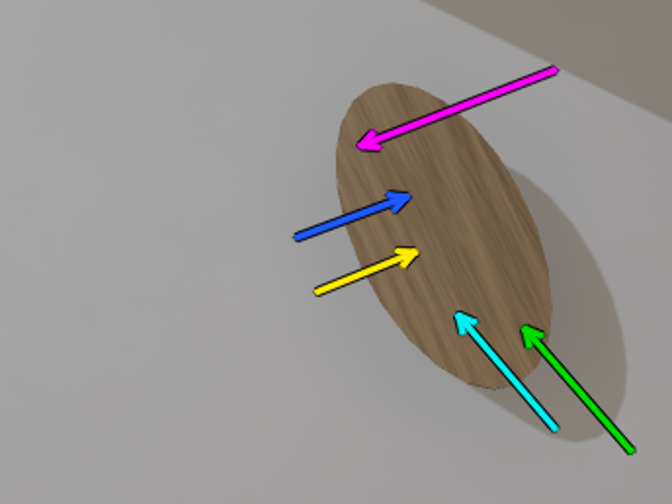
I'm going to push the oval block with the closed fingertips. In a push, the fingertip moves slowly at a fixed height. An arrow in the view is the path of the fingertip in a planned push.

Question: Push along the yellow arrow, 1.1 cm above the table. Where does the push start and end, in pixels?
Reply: From [317, 291] to [414, 252]

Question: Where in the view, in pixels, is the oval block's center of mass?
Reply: [444, 238]

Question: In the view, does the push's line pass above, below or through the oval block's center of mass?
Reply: Through it

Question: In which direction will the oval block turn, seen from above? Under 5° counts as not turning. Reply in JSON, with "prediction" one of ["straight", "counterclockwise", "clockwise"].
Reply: {"prediction": "straight"}
